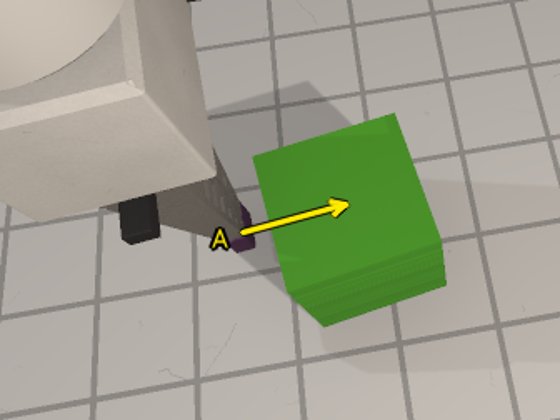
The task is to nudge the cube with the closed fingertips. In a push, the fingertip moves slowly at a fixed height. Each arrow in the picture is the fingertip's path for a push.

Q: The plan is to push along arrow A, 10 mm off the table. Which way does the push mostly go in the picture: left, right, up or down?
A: right

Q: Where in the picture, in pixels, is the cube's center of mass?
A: (357, 226)

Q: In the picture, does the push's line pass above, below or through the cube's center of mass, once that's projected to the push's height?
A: Above it

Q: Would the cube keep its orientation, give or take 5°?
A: No
